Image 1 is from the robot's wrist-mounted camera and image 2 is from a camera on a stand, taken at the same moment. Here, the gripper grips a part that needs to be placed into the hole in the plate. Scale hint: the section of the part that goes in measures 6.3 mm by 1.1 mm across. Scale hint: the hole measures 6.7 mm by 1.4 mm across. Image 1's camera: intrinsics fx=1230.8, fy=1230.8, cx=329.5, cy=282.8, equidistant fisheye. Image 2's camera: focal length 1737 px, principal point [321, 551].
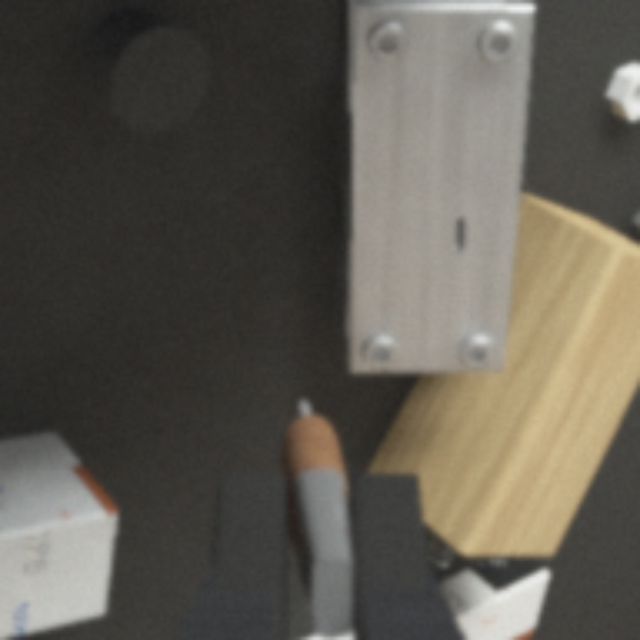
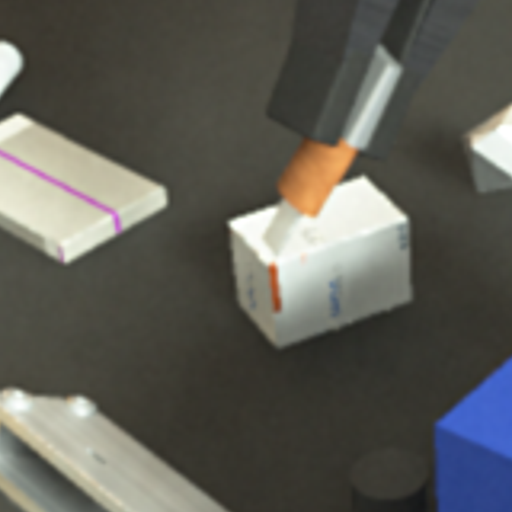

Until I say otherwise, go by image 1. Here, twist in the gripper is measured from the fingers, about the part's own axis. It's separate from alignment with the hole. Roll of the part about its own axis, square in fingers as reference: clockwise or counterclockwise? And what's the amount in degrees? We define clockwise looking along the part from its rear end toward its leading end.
Counterclockwise, 1°

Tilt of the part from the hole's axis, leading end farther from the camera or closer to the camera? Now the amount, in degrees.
Farther, 15°

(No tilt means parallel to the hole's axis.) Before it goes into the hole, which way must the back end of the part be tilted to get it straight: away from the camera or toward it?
The back end must be tilted 15° away from the camera.

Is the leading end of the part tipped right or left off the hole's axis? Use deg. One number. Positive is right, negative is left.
-6

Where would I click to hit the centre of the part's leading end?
[304, 422]

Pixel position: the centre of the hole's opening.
[460, 234]

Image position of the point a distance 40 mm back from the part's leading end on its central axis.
[328, 570]

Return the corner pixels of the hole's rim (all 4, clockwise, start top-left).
[457, 217], [465, 217], [463, 251], [455, 251]

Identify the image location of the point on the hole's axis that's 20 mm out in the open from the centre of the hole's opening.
[474, 299]

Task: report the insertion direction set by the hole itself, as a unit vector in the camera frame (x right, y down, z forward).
[-0.01, -0.53, 0.85]

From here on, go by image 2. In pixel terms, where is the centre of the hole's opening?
[95, 455]

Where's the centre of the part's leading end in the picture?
[269, 247]

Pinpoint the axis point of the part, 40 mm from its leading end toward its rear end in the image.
[368, 81]

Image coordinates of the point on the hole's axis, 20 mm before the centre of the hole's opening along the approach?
[129, 365]

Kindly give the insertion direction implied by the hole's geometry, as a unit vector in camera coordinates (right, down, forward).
[-0.38, 0.87, 0.31]

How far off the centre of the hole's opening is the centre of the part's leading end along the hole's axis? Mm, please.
48.8 mm

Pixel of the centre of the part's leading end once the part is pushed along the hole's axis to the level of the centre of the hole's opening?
[185, 460]

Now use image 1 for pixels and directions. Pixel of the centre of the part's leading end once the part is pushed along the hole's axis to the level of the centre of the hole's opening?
[306, 239]

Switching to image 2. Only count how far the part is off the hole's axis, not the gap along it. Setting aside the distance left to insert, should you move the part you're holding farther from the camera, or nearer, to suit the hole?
Nearer

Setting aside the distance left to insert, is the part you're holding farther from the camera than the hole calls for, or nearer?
Farther
